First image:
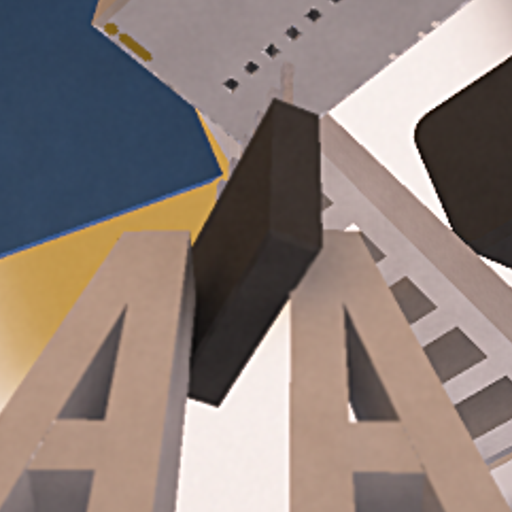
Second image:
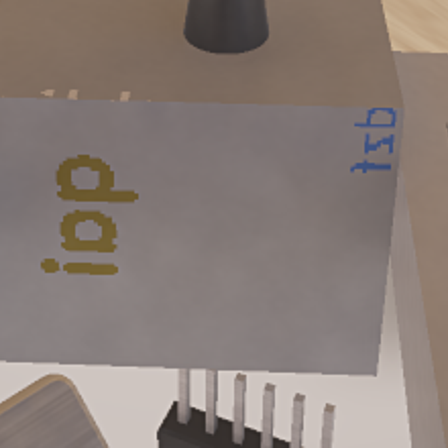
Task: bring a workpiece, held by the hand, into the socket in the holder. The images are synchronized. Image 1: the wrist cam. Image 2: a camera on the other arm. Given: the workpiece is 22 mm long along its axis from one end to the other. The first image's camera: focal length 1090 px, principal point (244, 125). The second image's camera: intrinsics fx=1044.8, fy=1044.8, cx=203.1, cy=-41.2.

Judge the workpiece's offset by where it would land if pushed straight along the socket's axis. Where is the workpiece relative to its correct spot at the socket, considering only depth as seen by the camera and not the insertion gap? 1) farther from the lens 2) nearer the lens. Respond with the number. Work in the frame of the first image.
1

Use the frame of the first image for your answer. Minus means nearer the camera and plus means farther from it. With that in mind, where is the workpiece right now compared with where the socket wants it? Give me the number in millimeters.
+2 mm

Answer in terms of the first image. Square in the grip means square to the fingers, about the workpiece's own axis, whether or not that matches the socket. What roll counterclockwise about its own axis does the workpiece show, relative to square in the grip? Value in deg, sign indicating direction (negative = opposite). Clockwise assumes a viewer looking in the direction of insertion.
-26

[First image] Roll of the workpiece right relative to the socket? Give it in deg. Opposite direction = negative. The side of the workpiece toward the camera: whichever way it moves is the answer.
-21

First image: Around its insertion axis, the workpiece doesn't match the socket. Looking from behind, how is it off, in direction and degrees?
Counter-clockwise by 21°

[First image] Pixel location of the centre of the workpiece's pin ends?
(253, 127)

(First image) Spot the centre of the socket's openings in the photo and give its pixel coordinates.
(281, 42)

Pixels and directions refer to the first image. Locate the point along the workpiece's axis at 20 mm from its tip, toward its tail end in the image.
(243, 306)

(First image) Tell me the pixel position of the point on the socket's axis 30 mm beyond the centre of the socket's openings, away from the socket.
(272, 285)

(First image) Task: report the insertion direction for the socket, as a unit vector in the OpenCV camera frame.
[0.05, -0.58, 0.81]

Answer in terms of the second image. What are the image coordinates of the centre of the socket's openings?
(223, 288)

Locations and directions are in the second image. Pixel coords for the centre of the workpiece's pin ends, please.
(254, 382)

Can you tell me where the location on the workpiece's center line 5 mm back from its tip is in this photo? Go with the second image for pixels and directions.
(253, 425)

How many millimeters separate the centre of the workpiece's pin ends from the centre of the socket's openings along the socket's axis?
10 mm

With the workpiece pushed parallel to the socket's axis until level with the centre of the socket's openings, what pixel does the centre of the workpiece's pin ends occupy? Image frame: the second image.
(257, 287)

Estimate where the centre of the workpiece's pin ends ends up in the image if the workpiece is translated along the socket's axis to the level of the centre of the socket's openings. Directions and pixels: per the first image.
(258, 59)

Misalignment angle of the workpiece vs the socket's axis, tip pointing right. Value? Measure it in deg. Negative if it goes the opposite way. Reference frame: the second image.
0
